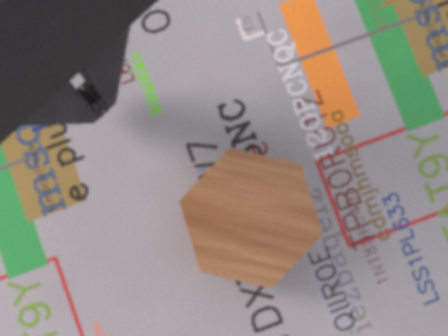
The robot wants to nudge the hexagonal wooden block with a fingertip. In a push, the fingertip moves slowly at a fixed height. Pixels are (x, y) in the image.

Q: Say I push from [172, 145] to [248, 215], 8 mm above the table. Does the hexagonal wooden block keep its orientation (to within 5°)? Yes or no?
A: Yes
